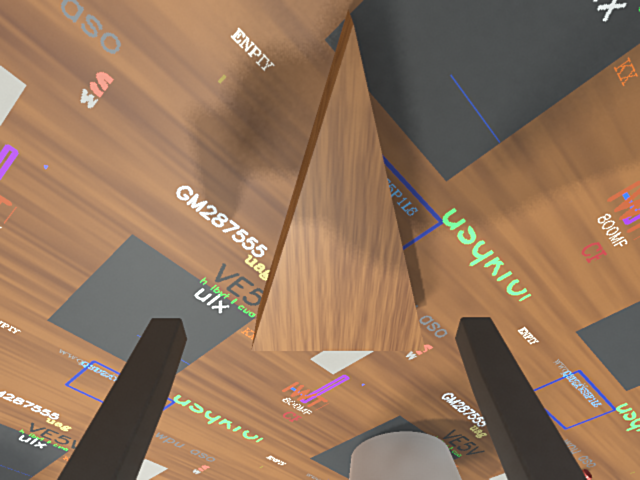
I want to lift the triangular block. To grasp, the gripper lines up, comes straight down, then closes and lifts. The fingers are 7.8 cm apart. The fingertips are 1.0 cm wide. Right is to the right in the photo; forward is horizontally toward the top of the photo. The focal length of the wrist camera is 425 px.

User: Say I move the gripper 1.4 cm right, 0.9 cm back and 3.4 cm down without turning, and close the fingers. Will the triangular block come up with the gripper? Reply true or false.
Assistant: true

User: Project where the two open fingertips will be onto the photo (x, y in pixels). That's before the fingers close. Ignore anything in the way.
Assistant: (250, 275) and (465, 275)

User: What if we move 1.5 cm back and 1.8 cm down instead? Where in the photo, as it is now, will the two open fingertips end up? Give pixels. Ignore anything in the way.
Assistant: (206, 317) and (435, 316)

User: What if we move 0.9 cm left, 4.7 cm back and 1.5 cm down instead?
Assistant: (194, 383) and (400, 383)

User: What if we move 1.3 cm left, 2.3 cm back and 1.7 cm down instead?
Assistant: (173, 337) and (395, 336)

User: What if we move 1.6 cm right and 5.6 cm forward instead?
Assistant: (209, 147) and (584, 146)

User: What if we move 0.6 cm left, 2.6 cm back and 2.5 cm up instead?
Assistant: (156, 461) and (441, 461)

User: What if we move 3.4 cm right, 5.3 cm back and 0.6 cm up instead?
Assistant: (305, 447) and (529, 446)

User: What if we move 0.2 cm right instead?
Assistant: (192, 329) and (465, 328)
